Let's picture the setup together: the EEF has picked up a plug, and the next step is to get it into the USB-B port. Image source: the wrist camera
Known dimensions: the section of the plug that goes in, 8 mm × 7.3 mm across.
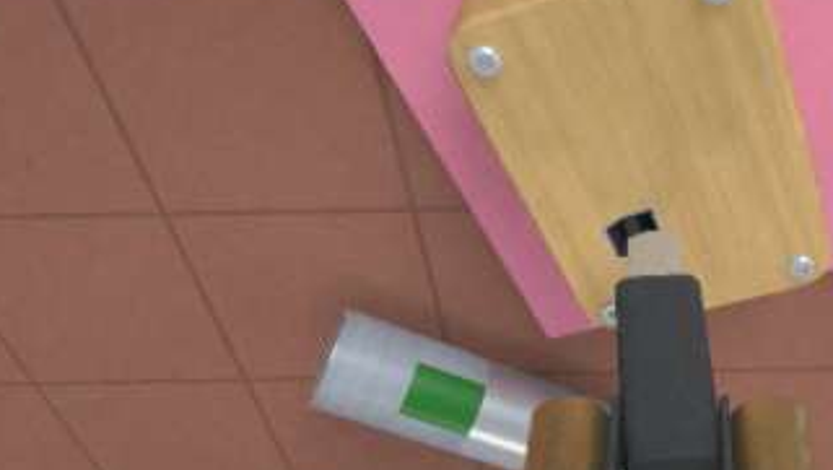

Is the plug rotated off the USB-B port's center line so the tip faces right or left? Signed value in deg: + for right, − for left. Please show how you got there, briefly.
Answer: Tip at [652, 251]
30 mm back along its center line: [666, 404]
If it were straight, that would be at [654, 406]
The difference has a component of 12.2 px right
At about 7.92 px/mm, that's 12.2 / 7.92 = 1.5 mm
Its back end leans asin(1.5 / 30) = 3° that way, so its tip points left
So: -3

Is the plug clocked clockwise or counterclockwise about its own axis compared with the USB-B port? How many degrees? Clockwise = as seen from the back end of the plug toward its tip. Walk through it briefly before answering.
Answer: Across its tip, its midline runs from [628, 252] to [677, 250]
Matched to the USB-B port, that would run from [629, 258] to [675, 244]
So it's rolled about 18° clockwise
So: Clockwise, 18°

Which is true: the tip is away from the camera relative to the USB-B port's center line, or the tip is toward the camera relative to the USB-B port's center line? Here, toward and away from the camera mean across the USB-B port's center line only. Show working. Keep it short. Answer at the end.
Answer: Tip at [652, 251], USB-B port at [635, 237]
Gap along the axis ≈ 9.1 mm
Pushed straight in, it lands at [652, 213]
Its miss has a component of 23.9 px toward the camera
Scale that way ≈ 4.99 px/mm
Offset = 23.9 / 4.99 = 4.8 mm
So: Toward
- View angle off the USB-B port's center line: 40°
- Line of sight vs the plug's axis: 40°
